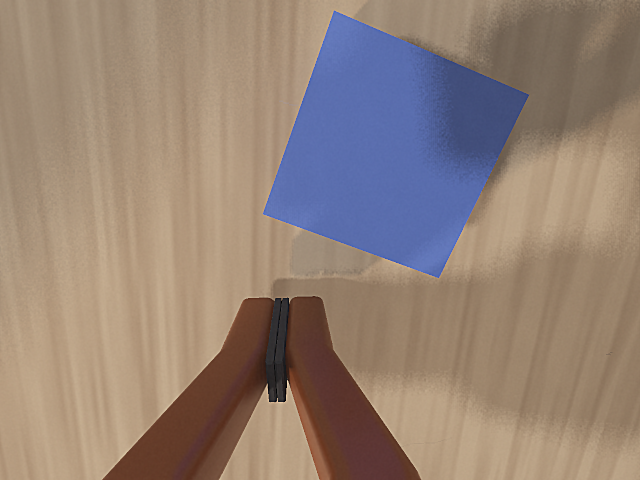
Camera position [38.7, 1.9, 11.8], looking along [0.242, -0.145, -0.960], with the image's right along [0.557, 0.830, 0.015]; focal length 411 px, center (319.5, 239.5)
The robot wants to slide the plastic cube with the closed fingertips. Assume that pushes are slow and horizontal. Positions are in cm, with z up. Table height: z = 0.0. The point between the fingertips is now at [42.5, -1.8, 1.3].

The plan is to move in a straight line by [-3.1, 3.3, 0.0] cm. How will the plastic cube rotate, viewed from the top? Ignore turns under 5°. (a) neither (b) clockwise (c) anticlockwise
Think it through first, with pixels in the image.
The push goes from [283, 315] to [320, 155].
In the image, it goes mostly up.
The center of mass is at [376, 149]. Projected to the push's height, it's at [372, 147].
The push's line passes left of the center of mass.
Pushing up, left of the center of mass, turns it clockwise.
Answer: b
